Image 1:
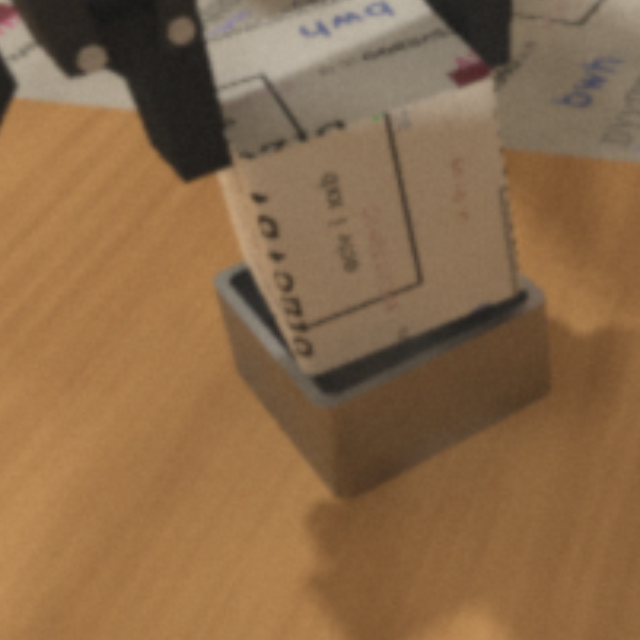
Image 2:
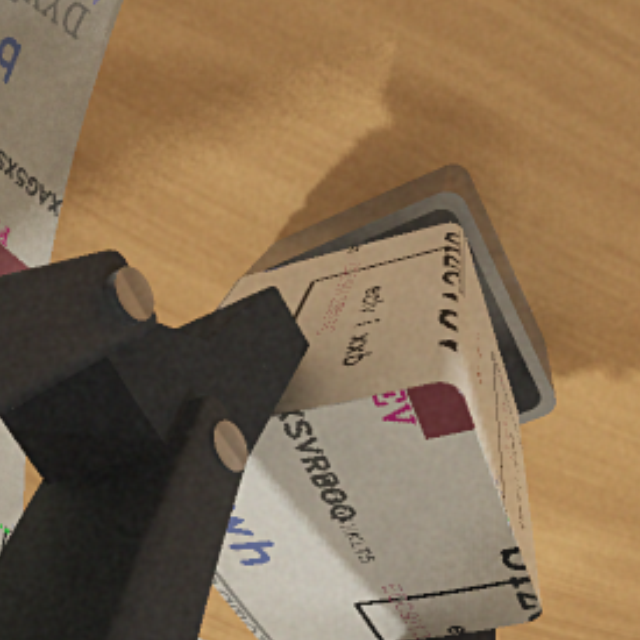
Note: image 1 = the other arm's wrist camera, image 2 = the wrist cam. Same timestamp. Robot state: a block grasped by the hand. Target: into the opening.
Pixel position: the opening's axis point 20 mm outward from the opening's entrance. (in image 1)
(363, 211)

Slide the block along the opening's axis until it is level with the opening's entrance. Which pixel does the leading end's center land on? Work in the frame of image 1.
(379, 280)

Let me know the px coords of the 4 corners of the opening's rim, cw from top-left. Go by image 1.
(224, 277), (415, 196), (534, 297), (327, 399)

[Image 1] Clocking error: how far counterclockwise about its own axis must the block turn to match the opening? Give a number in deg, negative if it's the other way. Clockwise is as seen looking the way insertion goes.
9

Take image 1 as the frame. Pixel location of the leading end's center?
(377, 269)

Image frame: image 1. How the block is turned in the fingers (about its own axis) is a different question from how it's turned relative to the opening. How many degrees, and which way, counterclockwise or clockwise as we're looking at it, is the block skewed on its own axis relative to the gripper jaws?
9 degrees clockwise

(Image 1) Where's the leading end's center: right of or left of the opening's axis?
Right

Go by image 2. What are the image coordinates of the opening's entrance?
(393, 353)

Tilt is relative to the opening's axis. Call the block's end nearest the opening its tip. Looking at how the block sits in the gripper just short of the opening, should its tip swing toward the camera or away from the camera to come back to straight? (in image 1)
Its tip should swing 2° toward the camera.

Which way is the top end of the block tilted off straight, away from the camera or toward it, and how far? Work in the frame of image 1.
Toward the camera, 2 degrees

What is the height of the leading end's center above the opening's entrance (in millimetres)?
2.9

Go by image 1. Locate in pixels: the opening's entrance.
(375, 287)

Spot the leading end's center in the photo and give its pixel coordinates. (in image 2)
(379, 356)

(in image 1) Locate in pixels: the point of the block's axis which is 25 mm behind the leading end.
(355, 175)

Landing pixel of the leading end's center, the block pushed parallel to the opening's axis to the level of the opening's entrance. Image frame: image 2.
(381, 349)

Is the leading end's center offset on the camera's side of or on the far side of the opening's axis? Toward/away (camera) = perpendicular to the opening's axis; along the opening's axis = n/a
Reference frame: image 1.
Far side

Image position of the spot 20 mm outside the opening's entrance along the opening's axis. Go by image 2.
(379, 406)

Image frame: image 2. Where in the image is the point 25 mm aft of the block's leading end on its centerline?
(362, 431)

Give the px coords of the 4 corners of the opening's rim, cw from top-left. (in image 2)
(239, 295), (450, 203), (545, 404), (349, 471)

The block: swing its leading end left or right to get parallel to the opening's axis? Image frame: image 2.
Right

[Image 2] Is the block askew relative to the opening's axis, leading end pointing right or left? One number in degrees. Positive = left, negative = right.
2
